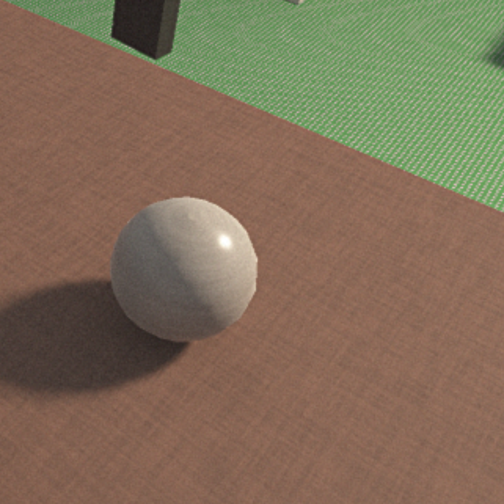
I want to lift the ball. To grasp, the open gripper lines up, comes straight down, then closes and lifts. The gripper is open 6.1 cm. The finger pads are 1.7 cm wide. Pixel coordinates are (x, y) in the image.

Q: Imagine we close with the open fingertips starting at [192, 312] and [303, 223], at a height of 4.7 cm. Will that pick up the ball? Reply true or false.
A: false
